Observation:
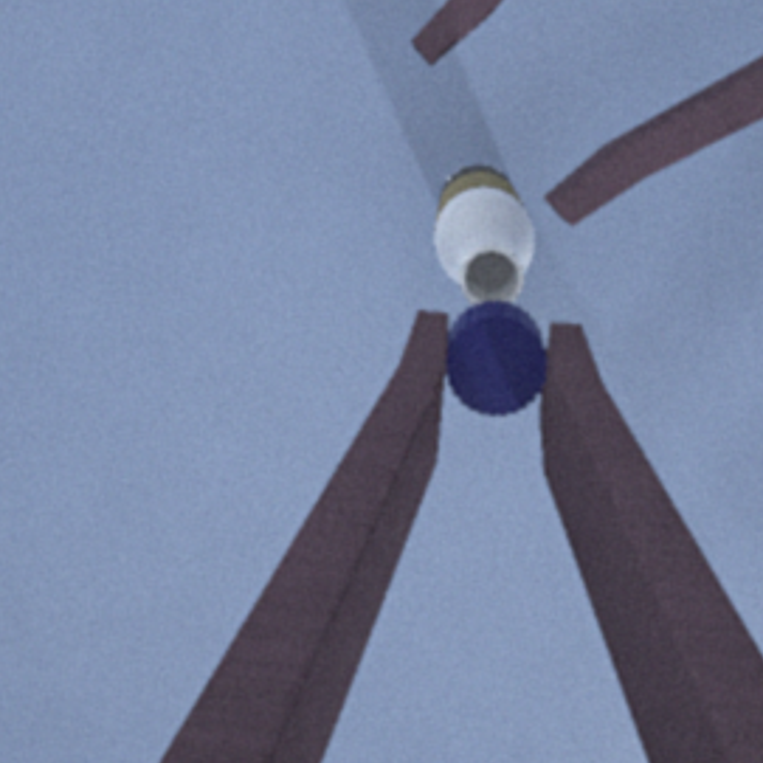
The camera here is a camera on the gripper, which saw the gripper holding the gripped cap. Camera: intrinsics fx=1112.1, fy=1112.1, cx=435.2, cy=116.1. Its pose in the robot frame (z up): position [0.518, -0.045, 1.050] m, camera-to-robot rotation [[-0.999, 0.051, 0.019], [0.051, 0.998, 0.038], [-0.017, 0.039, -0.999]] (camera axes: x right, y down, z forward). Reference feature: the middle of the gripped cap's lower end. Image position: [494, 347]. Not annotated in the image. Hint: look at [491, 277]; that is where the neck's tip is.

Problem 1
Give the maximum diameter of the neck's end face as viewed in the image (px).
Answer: 65 px
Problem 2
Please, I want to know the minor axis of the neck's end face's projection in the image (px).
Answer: 64 px
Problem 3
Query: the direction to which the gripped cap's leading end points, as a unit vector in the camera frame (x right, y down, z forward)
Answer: [0.03, -0.07, 1.00]
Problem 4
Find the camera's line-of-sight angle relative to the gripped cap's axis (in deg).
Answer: 16°
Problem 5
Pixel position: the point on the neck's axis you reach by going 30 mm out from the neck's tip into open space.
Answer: [497, 312]
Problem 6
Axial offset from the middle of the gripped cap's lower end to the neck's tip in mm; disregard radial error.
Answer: Unclear when looking along the axis: probably 0 to 21 mm. A look from the side would help.
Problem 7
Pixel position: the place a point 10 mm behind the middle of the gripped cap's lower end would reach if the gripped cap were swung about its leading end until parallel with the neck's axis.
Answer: [496, 362]
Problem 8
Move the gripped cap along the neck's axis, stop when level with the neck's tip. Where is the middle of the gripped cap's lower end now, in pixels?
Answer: [493, 338]
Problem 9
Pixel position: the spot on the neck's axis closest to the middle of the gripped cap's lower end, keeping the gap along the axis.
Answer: [492, 284]
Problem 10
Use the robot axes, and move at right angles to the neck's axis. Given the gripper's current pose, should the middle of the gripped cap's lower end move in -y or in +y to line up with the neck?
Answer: -y
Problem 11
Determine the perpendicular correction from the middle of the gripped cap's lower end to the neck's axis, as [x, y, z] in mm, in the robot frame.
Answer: [-0.2, -11.2, 0.0]
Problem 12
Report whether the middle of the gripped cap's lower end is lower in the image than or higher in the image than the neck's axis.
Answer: lower
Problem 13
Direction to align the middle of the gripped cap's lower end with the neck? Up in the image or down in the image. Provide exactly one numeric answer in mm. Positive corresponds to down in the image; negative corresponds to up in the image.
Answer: -11.2
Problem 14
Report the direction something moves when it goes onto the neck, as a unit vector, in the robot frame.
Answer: [0.00, 0.00, -1.00]
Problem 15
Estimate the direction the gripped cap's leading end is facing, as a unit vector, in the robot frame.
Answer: [-0.02, -0.04, -1.00]
